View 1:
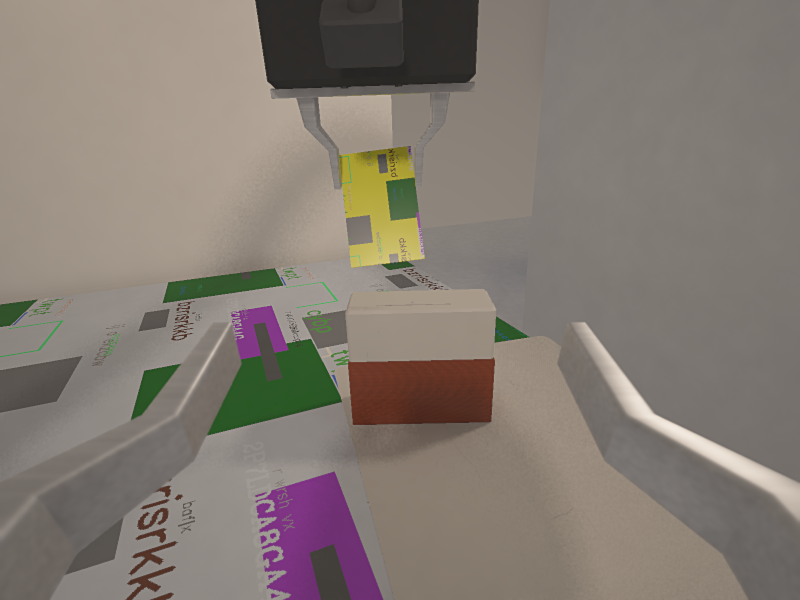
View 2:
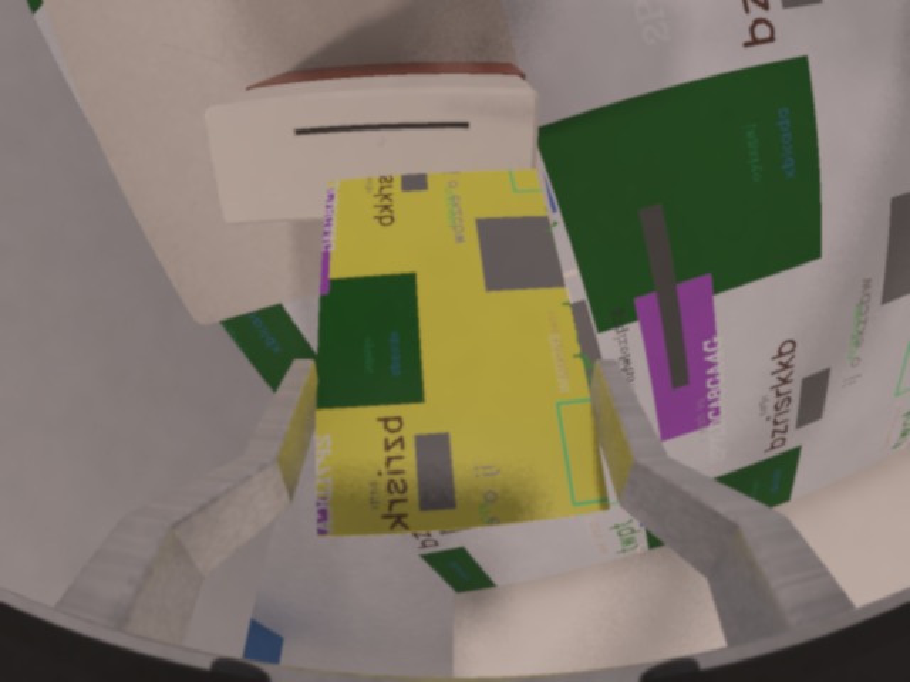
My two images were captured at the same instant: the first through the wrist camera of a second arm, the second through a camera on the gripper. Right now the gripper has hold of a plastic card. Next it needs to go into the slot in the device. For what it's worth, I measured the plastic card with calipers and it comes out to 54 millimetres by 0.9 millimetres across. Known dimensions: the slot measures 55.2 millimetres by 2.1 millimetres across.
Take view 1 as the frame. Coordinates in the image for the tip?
(387, 263)
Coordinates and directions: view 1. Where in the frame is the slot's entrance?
(412, 304)
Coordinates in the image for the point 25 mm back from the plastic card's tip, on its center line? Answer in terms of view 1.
(384, 229)
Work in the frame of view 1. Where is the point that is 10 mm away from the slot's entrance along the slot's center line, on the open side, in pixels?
(412, 291)
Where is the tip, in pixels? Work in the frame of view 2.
(432, 173)
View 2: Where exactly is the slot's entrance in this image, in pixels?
(379, 127)
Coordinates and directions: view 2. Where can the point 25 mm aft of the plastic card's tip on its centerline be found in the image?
(439, 249)
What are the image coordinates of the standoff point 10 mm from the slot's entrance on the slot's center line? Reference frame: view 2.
(375, 134)
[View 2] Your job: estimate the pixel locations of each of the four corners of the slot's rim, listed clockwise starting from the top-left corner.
(295, 129), (468, 122), (468, 129), (296, 136)
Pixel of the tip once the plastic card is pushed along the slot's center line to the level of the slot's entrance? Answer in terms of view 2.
(436, 145)
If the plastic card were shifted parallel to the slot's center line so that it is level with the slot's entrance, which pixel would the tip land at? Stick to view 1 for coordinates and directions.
(389, 301)
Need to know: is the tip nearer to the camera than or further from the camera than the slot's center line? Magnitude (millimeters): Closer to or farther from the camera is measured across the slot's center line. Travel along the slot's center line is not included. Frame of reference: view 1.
6.4 mm further
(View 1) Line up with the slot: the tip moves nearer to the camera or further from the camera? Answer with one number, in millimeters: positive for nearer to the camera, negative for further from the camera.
6.4
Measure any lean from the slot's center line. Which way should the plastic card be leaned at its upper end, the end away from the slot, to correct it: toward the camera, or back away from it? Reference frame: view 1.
Toward the camera
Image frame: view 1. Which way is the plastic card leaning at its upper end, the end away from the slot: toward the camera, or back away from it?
Back away from it
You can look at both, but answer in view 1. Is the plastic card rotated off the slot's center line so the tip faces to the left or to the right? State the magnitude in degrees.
5° right
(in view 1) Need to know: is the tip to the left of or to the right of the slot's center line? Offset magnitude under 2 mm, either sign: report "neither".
left
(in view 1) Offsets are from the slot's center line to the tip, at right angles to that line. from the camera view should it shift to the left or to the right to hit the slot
to the right
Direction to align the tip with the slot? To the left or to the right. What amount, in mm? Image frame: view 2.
17.6 mm left
